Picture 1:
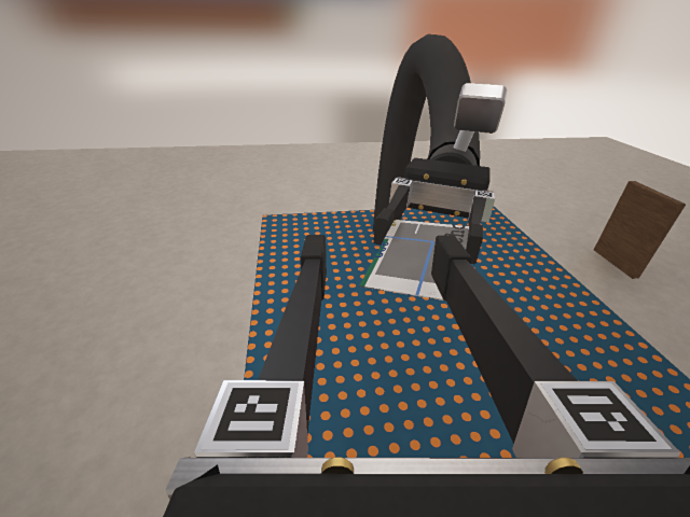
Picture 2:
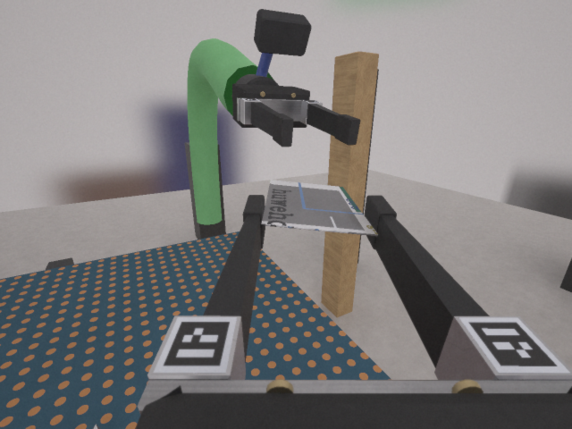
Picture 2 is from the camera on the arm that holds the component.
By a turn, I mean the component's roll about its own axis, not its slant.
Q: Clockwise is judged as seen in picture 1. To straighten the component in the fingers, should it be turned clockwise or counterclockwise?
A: Clockwise
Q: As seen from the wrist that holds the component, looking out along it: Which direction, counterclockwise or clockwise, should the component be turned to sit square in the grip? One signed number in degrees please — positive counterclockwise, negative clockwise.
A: +6
